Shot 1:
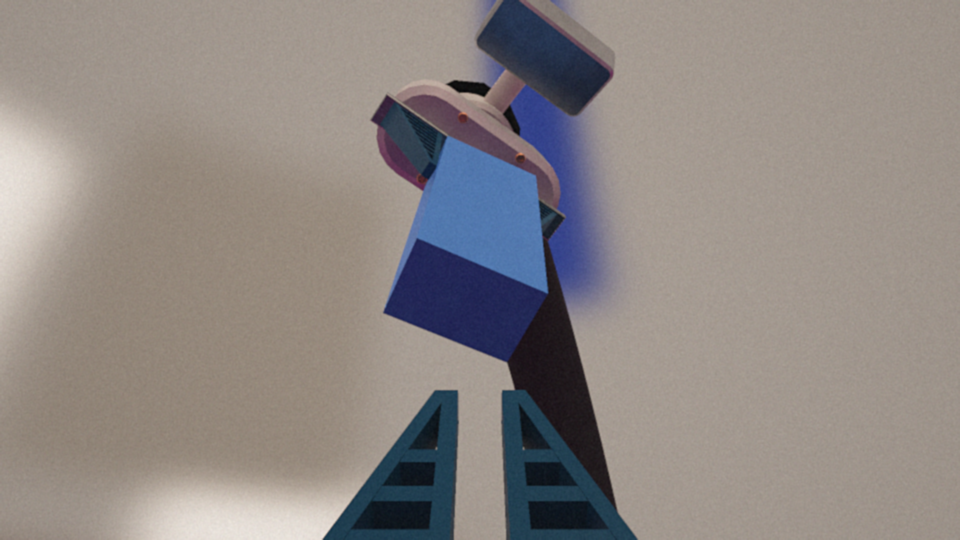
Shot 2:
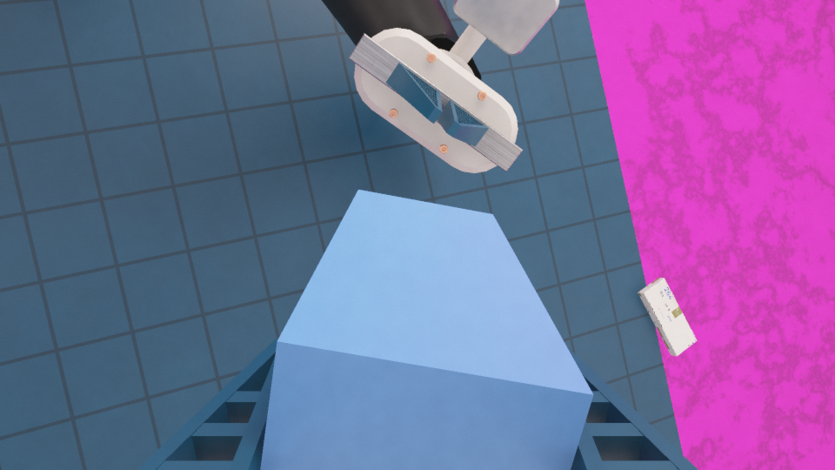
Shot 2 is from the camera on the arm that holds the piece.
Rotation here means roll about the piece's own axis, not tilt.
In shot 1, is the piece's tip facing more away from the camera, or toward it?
Toward

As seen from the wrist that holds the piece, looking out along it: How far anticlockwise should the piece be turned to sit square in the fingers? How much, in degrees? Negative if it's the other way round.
11
